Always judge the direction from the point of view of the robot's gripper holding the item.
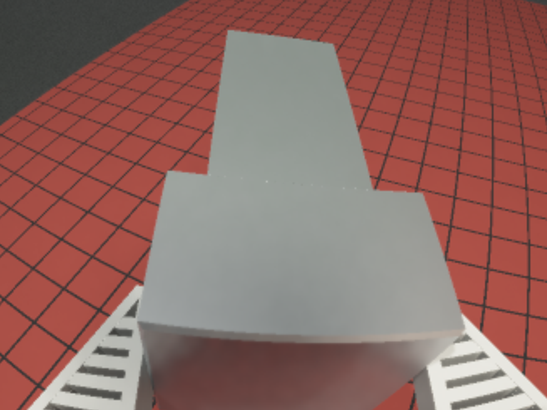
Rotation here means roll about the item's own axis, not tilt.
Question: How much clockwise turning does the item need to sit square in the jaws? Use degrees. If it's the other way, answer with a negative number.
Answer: -11
